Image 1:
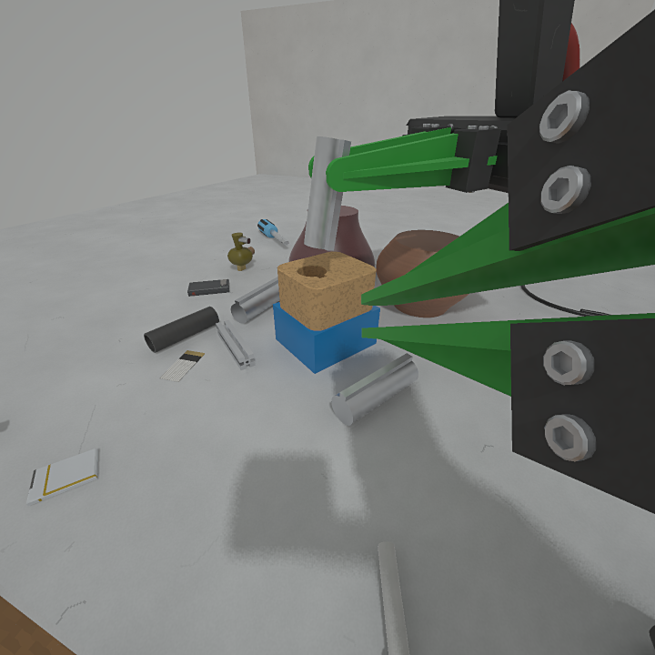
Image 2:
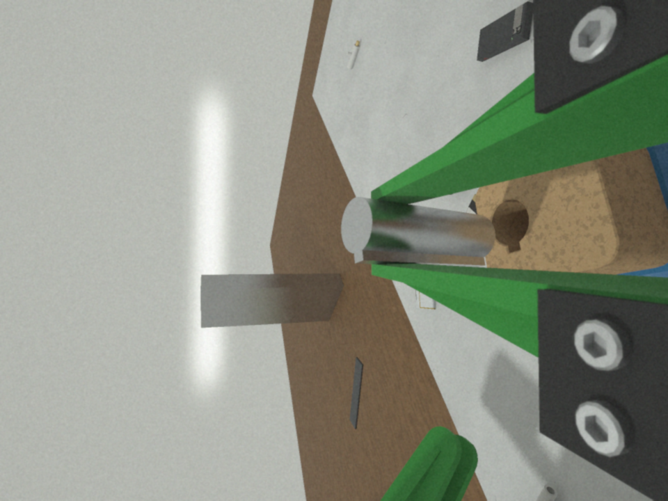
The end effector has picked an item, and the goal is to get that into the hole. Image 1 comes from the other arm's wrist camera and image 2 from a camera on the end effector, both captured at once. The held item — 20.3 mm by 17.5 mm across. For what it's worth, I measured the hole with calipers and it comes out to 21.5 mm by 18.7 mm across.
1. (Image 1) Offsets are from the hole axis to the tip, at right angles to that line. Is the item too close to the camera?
Yes.
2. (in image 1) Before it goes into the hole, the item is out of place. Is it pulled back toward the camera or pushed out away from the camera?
Pulled back
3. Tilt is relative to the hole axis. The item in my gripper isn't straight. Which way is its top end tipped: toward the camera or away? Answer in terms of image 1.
Away from the camera.
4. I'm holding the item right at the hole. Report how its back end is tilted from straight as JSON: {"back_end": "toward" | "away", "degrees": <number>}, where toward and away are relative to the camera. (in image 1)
{"back_end": "away", "degrees": 6}
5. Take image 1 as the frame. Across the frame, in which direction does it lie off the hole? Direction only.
right
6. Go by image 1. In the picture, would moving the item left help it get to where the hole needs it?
Yes
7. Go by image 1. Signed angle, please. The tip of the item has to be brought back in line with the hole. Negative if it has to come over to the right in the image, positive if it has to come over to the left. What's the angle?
-8°
